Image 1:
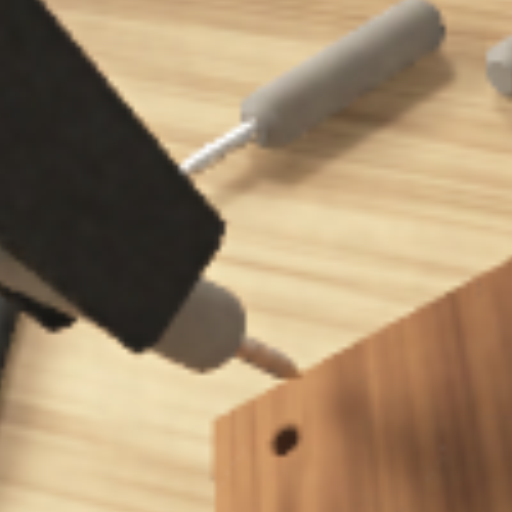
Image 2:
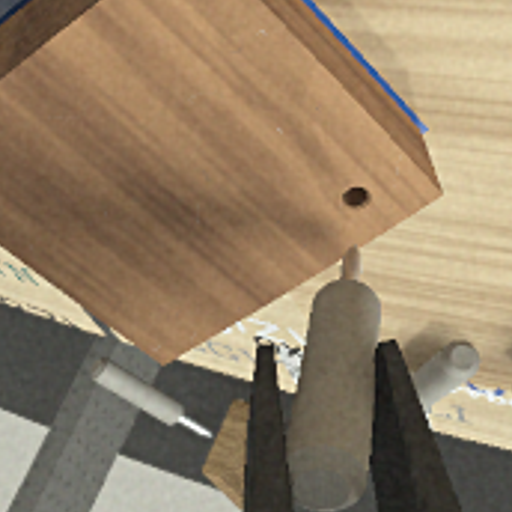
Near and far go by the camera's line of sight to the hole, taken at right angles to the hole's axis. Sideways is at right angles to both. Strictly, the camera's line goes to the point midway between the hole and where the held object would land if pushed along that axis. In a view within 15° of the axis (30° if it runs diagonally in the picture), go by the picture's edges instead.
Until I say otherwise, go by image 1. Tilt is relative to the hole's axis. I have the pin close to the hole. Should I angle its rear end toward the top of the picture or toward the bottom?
Top
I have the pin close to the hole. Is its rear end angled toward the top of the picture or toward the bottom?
Bottom
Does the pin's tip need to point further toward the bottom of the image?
Yes
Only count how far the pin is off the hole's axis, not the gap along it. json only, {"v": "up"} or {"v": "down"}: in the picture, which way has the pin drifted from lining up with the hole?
{"v": "up"}
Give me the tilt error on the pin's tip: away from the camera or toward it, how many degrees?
Away from the camera, 18°
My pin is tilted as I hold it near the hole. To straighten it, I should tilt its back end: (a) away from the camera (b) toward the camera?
a
